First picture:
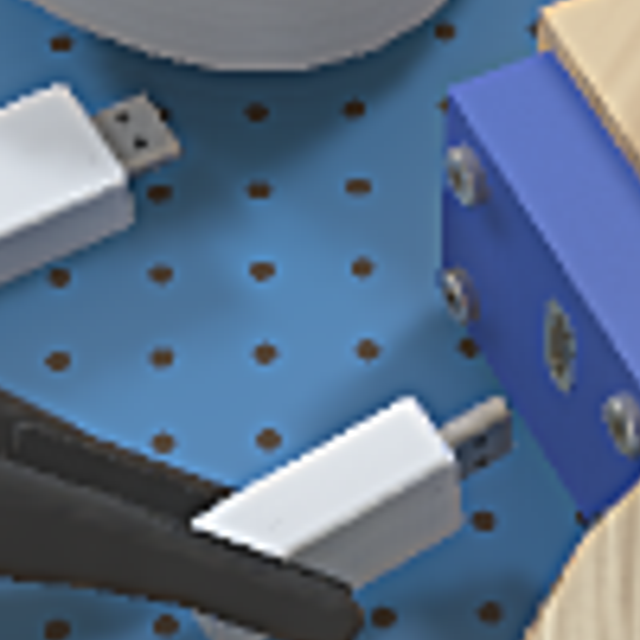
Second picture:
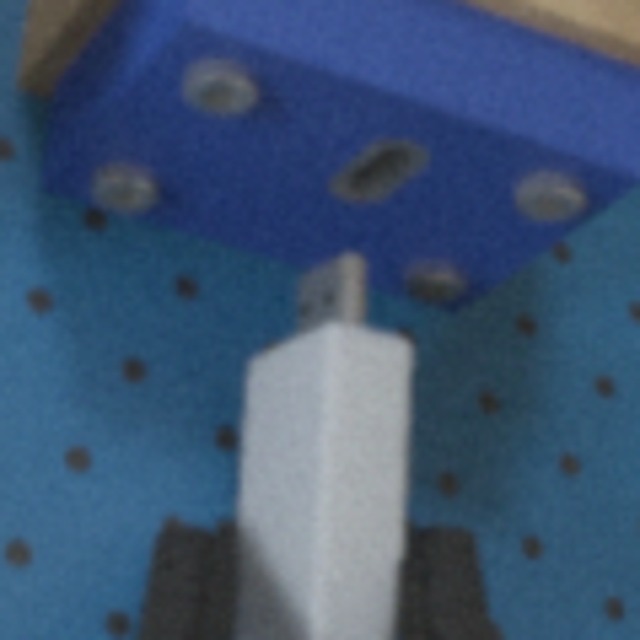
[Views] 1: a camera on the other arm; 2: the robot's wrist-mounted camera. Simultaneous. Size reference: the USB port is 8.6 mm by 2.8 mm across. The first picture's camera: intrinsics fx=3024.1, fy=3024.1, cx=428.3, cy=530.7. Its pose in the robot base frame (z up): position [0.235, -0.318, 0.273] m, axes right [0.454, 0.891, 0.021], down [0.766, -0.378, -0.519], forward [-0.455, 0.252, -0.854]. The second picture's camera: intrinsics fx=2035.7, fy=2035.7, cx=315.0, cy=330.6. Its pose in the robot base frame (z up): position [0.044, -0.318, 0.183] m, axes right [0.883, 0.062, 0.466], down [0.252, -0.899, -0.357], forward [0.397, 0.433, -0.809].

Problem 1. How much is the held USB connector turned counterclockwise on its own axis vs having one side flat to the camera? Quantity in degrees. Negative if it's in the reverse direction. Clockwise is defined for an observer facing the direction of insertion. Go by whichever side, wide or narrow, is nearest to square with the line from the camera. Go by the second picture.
-29
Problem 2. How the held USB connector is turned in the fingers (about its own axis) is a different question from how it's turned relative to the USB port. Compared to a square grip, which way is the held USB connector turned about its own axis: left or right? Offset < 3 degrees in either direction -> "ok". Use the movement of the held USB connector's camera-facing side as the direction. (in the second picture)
right
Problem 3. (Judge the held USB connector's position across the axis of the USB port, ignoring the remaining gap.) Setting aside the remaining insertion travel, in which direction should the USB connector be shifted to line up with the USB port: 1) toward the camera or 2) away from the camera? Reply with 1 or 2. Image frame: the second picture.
1
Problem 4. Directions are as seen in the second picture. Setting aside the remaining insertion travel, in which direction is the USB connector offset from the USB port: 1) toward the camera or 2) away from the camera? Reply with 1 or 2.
2
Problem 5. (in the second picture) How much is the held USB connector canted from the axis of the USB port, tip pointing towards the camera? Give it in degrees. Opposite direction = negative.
8
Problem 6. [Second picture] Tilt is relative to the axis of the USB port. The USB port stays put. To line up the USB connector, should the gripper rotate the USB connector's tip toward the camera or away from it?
Rotate the tip 8° away from the camera.
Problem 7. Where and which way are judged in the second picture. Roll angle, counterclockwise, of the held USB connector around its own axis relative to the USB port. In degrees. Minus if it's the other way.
-2
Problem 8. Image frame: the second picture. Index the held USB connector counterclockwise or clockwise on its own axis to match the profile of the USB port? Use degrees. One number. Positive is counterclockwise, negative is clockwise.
2
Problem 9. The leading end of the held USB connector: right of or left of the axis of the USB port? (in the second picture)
left
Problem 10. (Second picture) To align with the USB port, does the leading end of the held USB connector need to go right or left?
right
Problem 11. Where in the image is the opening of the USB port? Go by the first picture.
(559, 345)
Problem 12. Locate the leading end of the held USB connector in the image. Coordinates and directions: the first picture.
(506, 422)
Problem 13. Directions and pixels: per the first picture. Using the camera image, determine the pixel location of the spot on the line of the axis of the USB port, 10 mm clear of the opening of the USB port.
(455, 388)
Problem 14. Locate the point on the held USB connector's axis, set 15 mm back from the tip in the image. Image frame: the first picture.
(360, 506)
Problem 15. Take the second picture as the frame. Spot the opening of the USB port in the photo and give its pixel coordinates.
(378, 171)
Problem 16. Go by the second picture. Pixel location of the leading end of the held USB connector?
(333, 268)
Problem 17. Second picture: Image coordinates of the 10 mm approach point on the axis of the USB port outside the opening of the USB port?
(372, 284)
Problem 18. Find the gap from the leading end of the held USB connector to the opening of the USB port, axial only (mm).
5
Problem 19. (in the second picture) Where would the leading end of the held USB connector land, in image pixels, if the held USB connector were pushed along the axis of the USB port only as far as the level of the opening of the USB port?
(336, 213)
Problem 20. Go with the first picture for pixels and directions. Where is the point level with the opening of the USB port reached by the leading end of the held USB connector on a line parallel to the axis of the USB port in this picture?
(556, 401)
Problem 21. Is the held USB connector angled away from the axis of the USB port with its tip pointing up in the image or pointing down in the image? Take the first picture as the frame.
up
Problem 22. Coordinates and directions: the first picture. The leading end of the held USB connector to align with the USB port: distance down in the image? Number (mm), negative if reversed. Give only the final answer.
-4
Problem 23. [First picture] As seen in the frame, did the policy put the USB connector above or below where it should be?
Below
